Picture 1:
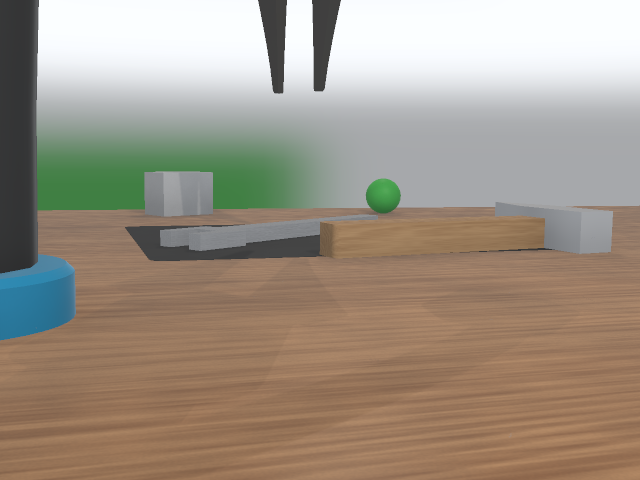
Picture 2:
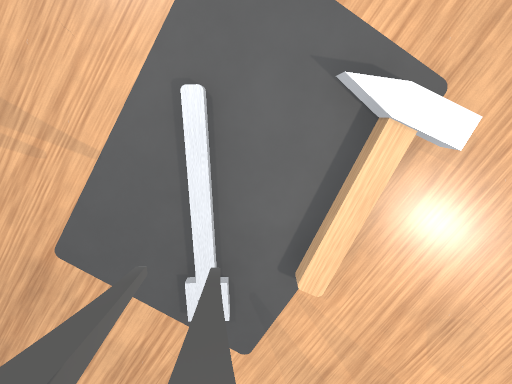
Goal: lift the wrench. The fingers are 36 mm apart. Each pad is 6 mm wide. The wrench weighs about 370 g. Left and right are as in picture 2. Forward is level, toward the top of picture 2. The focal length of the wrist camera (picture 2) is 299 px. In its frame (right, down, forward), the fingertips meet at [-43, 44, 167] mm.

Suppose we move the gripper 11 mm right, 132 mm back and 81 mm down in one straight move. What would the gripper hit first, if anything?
Nothing

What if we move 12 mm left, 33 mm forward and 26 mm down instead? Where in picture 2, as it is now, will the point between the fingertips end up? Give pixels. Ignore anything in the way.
[168, 200]

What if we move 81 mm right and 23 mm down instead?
[316, 253]

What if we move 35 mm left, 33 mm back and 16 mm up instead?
[110, 341]

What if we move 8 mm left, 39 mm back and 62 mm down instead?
[193, 274]

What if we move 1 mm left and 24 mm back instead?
[180, 308]

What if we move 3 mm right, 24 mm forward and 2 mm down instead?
[182, 229]

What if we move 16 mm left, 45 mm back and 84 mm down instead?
[190, 267]

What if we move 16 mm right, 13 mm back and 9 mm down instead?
[211, 283]
